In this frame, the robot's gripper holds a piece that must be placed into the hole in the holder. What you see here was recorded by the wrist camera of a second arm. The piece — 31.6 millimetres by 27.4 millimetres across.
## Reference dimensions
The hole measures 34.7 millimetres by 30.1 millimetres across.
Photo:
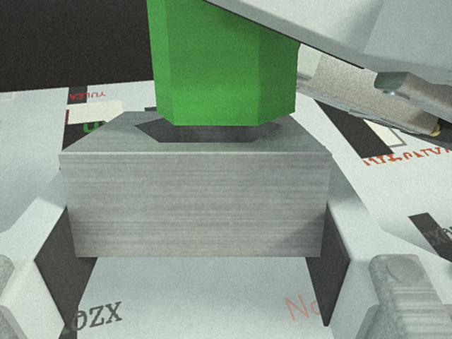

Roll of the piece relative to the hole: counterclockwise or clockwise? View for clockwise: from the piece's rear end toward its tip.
Clockwise
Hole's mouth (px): [208, 125]
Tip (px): [224, 112]
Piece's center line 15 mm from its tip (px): [222, 41]
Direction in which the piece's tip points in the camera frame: [0.02, 0.94, 0.34]
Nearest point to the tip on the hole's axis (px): [208, 111]
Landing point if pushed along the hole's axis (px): [223, 126]
